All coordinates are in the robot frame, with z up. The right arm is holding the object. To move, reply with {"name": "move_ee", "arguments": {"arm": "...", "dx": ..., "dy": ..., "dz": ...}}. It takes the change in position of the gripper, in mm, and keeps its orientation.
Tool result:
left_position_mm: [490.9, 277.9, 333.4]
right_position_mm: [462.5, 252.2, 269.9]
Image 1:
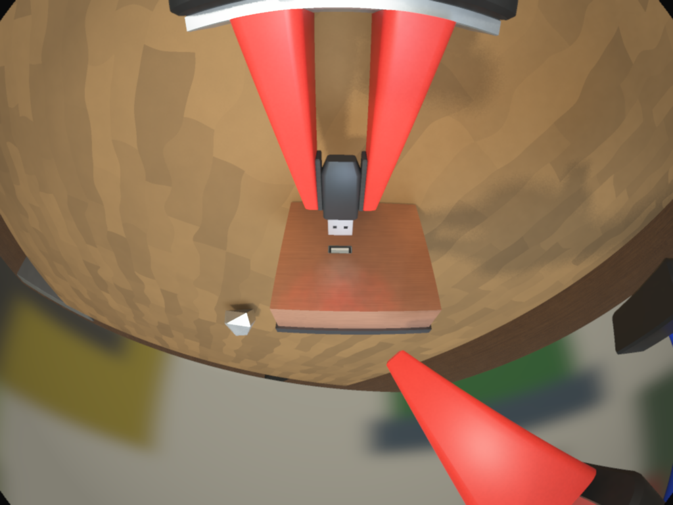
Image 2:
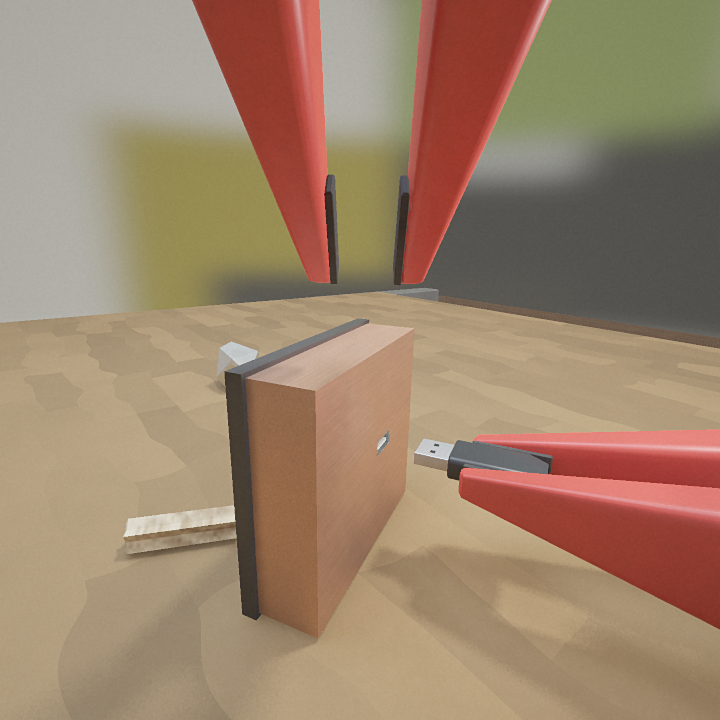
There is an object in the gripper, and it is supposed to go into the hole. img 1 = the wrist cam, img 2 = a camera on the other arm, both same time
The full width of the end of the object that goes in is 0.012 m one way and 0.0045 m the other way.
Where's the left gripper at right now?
[490.9, 277.9, 333.4]
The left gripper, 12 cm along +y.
{"name": "move_ee", "arguments": {"arm": "left", "dx": 0.0, "dy": 120.0, "dz": 0.0}}
